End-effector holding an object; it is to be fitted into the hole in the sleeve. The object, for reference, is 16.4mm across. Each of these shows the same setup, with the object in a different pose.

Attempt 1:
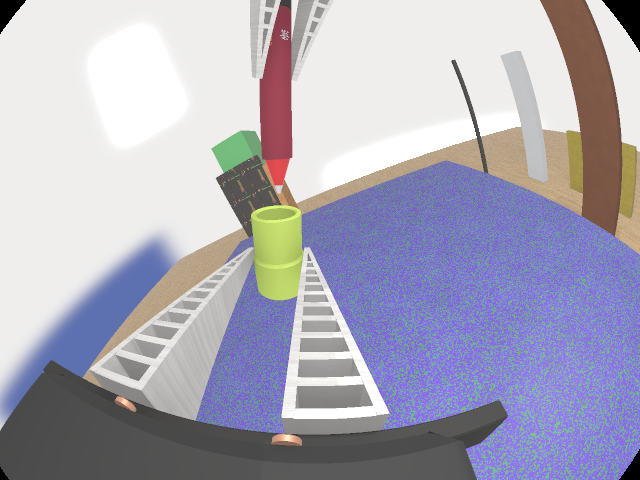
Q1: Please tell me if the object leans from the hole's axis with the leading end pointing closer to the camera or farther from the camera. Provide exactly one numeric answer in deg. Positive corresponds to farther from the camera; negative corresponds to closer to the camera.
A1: 0
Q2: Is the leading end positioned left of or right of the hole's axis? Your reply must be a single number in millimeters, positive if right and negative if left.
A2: 2.3
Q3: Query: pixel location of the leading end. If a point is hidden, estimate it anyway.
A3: [279, 193]
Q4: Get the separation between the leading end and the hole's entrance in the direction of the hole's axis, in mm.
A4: 10.8 mm

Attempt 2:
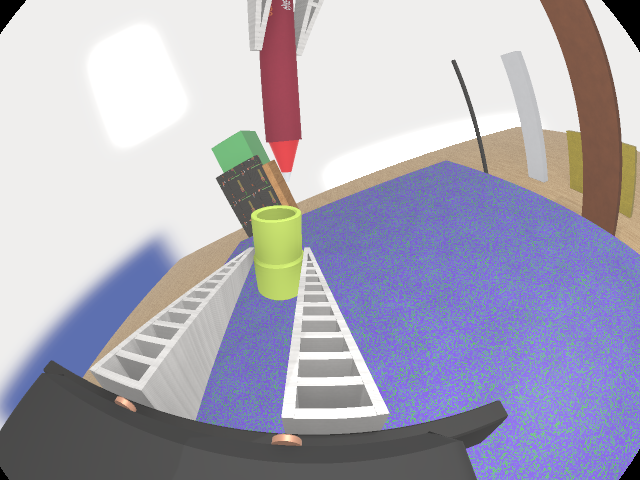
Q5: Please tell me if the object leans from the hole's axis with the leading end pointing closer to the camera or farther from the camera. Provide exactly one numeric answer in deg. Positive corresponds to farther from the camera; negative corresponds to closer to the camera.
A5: 0
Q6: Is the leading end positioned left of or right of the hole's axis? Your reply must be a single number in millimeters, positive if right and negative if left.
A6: 6.7
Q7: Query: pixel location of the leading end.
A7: [287, 181]
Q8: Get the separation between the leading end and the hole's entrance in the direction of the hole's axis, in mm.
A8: 20.5 mm

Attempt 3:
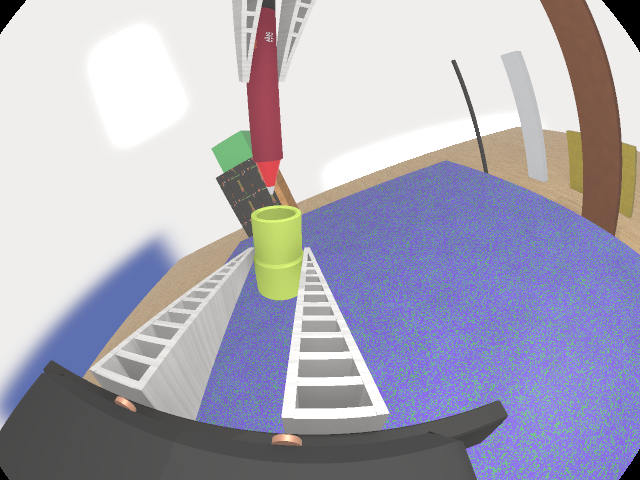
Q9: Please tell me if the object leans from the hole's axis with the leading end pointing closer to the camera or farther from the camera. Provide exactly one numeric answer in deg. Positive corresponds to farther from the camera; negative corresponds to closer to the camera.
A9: 1
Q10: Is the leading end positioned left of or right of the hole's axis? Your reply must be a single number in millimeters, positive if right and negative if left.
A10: -1.8
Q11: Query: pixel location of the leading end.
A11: [271, 194]
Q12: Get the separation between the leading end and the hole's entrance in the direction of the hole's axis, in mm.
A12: 10.0 mm
